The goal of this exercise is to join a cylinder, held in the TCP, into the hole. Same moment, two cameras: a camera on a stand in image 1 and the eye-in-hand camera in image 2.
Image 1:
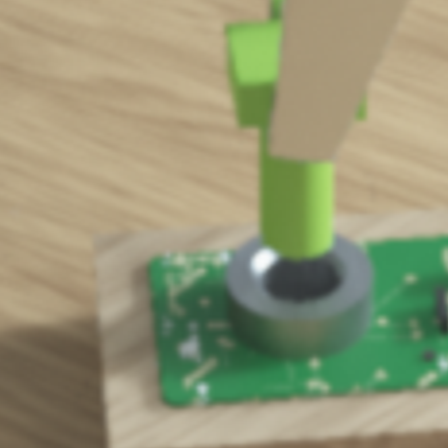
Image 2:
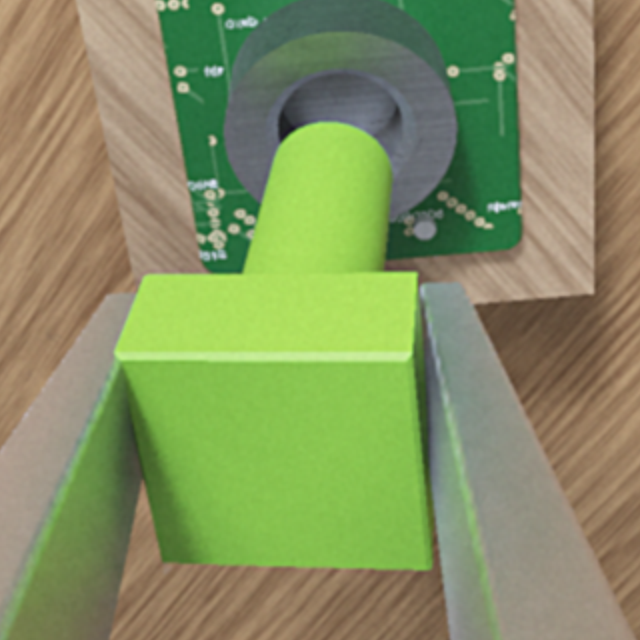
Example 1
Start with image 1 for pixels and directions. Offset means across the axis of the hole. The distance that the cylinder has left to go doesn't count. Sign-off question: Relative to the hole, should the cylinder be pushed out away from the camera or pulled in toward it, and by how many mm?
In toward the camera, 1.2 mm
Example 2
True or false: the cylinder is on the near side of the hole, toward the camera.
False
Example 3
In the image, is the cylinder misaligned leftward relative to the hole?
Yes
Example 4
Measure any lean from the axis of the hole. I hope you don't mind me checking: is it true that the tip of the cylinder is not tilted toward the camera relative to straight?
No
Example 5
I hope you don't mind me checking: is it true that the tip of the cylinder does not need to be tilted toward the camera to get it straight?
Yes
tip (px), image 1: x=296, y=238
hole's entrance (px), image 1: x=298, y=272
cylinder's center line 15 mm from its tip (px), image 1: x=295, y=180
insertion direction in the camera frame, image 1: [0.05, 0.76, 0.65]
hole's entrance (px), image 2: x=340, y=134
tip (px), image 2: x=332, y=174
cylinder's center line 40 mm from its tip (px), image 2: x=289, y=404
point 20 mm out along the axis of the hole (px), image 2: x=343, y=223
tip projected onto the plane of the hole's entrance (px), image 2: x=332, y=138
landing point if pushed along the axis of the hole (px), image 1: x=296, y=269
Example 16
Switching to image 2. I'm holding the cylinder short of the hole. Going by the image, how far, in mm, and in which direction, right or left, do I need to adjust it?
1.2 mm, right
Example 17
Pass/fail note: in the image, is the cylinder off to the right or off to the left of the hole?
Off to the left
